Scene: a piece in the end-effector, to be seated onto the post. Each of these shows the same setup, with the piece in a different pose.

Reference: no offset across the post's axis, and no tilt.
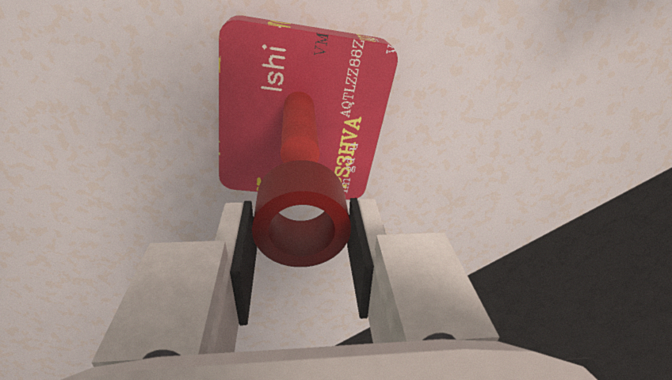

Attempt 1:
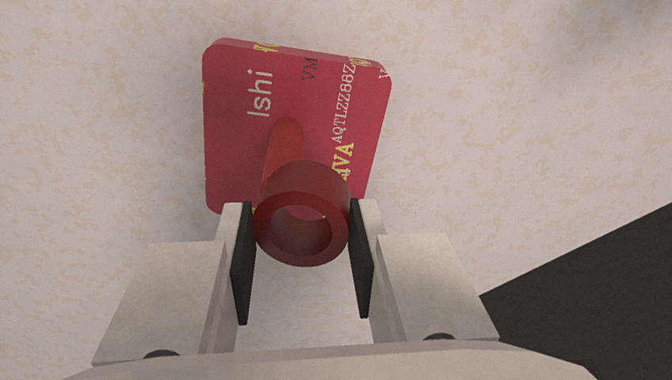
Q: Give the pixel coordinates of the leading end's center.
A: (308, 197)
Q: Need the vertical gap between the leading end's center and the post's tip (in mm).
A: 13.5
